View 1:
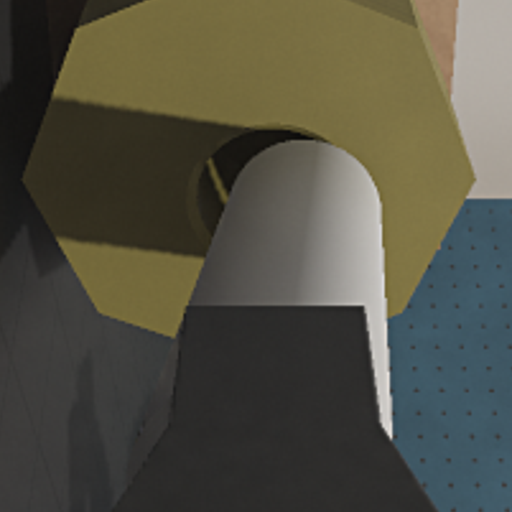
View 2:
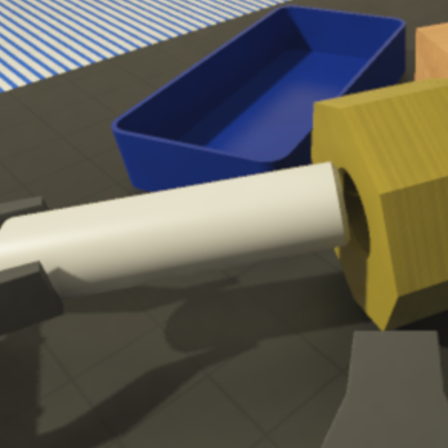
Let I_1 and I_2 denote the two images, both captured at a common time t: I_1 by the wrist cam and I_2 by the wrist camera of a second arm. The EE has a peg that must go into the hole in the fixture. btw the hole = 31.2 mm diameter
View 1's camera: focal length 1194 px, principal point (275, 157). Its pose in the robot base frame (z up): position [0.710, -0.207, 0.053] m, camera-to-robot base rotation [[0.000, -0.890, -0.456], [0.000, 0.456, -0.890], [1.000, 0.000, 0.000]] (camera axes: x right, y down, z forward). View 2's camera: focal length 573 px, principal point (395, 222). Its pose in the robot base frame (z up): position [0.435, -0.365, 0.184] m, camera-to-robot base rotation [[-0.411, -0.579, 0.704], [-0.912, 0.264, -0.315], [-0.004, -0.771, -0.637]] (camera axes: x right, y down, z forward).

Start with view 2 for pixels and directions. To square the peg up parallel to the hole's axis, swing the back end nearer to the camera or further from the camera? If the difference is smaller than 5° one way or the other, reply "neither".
Nearer
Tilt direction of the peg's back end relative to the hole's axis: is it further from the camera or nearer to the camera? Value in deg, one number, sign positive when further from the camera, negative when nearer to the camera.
12
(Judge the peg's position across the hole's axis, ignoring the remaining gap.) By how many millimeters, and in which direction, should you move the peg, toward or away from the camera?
4.2 mm away from the camera
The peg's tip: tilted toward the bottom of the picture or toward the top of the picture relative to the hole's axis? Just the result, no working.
Down
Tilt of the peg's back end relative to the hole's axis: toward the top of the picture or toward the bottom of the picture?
Up
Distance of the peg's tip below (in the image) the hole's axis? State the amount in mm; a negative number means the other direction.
-4.7
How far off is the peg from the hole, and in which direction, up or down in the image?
4.7 mm up
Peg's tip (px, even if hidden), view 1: (304, 210)
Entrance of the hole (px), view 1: (273, 202)
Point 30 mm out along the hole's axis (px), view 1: (273, 283)
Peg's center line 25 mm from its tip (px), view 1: (298, 251)
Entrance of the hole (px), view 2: (352, 214)
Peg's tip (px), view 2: (343, 202)
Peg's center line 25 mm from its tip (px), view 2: (273, 215)
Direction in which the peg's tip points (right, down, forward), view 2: [0.98, -0.18, 0.11]
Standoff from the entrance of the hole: 3.2 mm
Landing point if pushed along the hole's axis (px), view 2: (351, 200)
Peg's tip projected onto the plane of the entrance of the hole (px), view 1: (304, 203)
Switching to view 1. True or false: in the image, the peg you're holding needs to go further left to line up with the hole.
True
